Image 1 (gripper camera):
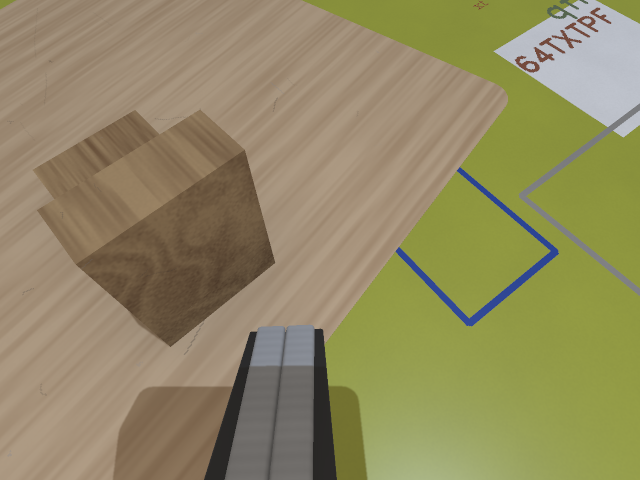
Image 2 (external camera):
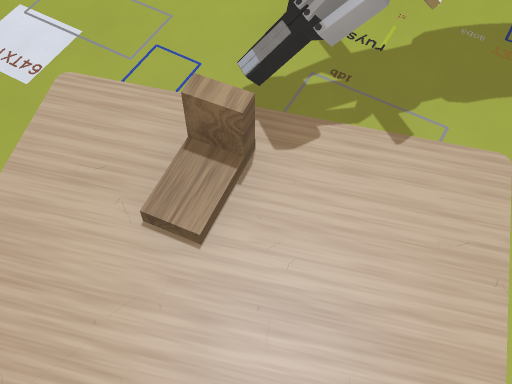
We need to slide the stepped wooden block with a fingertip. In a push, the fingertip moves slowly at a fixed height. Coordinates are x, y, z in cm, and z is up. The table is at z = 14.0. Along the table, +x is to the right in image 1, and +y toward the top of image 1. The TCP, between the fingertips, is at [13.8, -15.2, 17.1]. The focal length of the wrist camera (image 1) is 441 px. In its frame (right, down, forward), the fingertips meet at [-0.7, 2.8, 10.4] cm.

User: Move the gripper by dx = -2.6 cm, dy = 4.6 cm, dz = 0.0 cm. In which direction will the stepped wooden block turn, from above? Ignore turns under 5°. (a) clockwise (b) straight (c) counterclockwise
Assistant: c

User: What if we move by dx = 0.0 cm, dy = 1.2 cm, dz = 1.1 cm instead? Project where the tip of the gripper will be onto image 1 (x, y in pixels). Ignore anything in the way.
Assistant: [285, 292]

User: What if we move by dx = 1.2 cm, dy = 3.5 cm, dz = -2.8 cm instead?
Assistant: [338, 274]

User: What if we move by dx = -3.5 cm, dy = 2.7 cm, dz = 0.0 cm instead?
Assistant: [162, 259]
